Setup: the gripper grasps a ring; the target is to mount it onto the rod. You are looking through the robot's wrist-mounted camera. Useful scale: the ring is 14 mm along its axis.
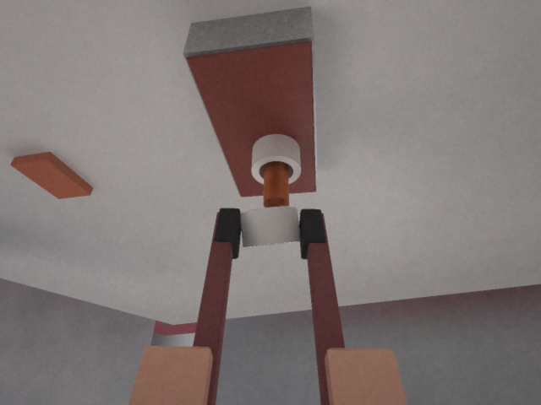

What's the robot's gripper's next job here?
Tilt the ring's tail end 6° left and 24° closer to the camera, pivoting on its leading end. Shift the ring 3.4 mm right and 8.4 mm farther from the camera. Then slide it straight on.
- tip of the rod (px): (276, 208)
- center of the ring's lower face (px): (268, 211)
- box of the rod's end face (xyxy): [267, 203, 284, 212]
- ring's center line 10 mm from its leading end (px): (270, 234)
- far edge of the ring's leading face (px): (267, 214)
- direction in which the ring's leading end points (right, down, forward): [-0.11, -0.98, 0.15]
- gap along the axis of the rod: 6.5 mm
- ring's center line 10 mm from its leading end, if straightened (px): (268, 232)
